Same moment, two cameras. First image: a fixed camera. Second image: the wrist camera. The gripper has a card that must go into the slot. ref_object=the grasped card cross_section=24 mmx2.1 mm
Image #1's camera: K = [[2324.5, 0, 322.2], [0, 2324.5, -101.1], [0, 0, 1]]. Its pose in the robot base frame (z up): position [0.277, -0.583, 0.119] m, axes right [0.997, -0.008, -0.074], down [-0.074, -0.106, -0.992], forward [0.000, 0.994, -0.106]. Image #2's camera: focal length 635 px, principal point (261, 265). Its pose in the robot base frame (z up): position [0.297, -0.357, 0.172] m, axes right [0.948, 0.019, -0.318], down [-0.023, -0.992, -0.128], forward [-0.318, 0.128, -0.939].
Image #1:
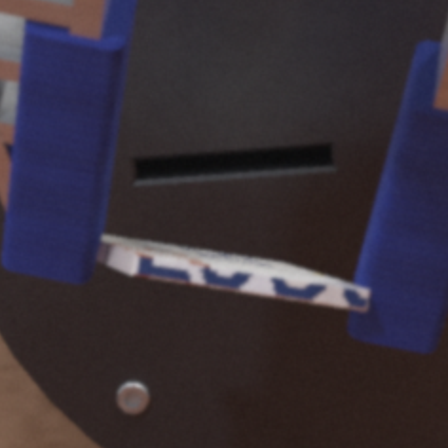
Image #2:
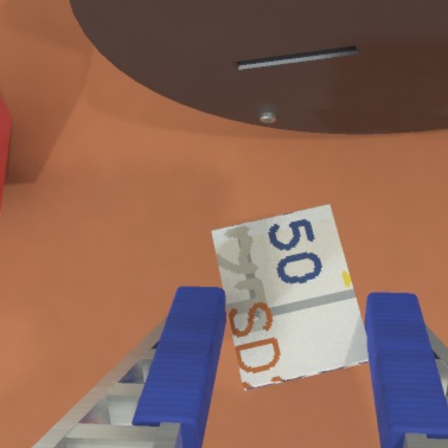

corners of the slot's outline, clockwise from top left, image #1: (134, 161), (331, 146), (333, 166), (136, 181)
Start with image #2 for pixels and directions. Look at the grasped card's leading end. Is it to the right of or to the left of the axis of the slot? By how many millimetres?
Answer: left, 4 mm
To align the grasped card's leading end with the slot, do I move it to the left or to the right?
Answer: right
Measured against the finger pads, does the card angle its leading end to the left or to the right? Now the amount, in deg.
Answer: left, 15°
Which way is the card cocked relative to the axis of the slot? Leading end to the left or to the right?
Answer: left
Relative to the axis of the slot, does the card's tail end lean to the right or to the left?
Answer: right
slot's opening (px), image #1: (233, 164)
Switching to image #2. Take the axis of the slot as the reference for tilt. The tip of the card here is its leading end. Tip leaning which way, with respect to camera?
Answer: Away from the camera.
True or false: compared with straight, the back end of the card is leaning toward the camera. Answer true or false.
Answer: true
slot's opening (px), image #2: (294, 58)
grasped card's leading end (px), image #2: (270, 219)
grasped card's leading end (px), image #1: (178, 256)
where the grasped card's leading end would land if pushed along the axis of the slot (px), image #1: (192, 190)
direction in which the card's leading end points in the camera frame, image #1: [-0.28, 0.07, 0.96]
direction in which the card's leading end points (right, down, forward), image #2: [-0.21, -0.91, 0.35]
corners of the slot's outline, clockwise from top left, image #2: (235, 62), (354, 47), (357, 52), (239, 68)
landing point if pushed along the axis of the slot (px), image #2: (273, 67)
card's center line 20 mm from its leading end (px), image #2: (293, 313)
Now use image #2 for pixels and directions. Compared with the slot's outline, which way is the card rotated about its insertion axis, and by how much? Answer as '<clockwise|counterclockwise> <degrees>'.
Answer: clockwise 16
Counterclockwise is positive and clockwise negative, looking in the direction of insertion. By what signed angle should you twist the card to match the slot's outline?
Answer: +16°
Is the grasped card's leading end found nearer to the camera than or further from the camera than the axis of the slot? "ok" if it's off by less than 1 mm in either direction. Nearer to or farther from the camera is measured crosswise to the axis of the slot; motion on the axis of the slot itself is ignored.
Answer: further
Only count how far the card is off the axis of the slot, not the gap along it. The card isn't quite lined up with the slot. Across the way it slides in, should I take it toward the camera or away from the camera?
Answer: toward
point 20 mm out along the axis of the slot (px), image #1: (228, 202)
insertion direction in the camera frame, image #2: [0.02, -0.99, 0.13]
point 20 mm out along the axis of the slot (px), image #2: (293, 155)
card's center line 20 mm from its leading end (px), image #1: (222, 272)
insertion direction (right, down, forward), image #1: [-0.01, -0.11, 0.99]
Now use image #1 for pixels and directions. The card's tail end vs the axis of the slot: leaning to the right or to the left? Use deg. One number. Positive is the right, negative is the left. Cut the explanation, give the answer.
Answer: 16
